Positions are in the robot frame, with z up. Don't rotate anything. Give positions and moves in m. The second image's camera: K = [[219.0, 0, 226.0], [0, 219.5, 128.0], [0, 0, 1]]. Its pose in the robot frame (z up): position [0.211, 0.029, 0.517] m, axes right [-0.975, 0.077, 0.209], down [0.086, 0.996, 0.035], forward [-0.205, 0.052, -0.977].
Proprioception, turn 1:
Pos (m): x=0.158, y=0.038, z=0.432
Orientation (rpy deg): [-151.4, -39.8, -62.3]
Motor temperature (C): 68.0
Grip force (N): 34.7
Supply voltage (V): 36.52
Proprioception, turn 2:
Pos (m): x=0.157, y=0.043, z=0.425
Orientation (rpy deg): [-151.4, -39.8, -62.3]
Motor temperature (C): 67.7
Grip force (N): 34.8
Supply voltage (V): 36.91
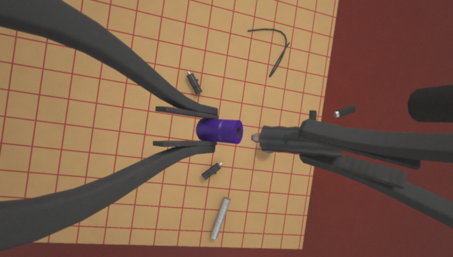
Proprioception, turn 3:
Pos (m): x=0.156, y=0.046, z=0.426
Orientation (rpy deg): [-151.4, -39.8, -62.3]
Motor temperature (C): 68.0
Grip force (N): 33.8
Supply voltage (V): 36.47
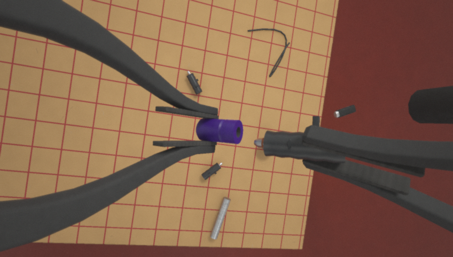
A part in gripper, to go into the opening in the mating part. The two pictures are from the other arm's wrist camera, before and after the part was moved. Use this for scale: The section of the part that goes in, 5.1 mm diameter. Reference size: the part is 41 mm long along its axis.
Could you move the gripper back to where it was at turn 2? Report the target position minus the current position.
x=0.001, y=-0.003, z=-0.001
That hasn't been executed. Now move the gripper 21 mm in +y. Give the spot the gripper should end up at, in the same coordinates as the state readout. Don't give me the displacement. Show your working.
Now at x=0.156, y=0.046, z=0.426
Move by x=0.000, y=0.021, z=0.000
x: 0.156 + 0.000 = 0.156
y: 0.046 + 0.021 = 0.067
z: 0.426 + 0.000 = 0.426
Final answer: x=0.156, y=0.067, z=0.426
